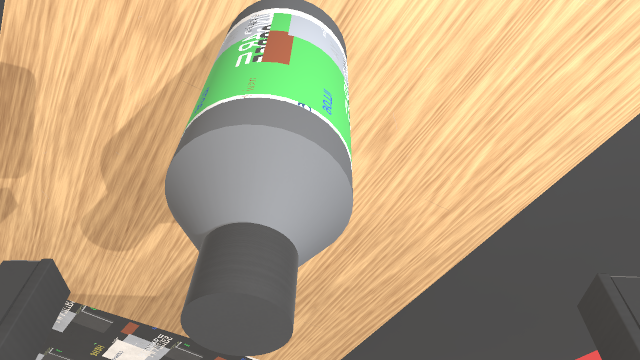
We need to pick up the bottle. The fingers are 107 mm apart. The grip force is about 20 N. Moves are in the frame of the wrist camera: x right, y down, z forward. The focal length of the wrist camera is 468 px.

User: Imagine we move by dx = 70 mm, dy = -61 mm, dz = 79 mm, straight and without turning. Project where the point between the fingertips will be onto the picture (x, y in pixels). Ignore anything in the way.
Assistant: (510, 71)

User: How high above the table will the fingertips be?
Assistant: 55 mm

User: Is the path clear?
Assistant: No
